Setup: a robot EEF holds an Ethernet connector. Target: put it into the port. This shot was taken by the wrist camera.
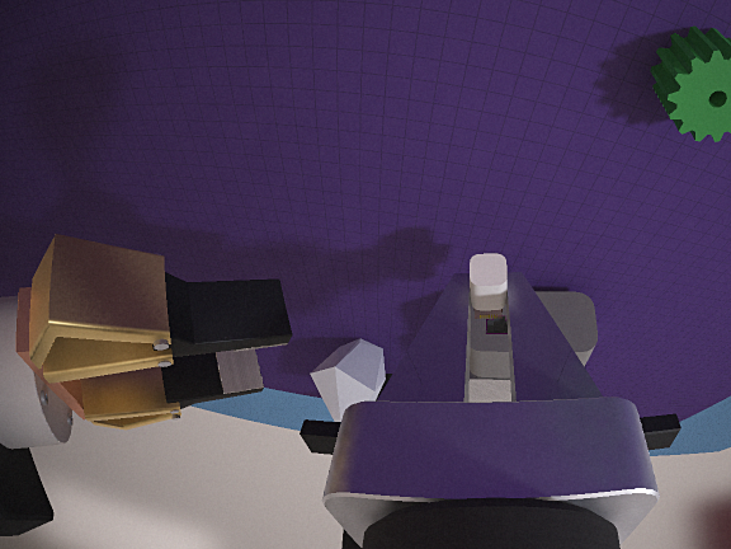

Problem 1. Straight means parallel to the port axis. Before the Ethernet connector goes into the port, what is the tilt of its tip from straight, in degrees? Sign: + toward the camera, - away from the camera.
-4°
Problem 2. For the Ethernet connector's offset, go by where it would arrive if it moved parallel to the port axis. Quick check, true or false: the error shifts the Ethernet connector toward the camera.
True
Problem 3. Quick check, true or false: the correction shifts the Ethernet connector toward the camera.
False
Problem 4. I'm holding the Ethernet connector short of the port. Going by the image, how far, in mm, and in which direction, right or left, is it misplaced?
5 mm, left
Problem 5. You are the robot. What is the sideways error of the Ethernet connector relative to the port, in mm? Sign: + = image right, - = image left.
-5 mm
